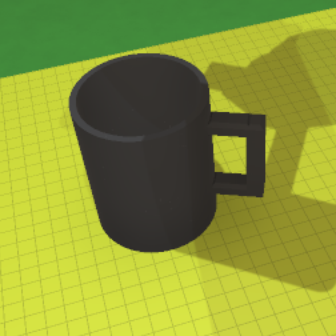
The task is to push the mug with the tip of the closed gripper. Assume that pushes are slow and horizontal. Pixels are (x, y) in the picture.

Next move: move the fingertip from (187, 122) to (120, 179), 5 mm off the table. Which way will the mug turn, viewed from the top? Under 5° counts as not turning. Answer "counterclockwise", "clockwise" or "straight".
counterclockwise
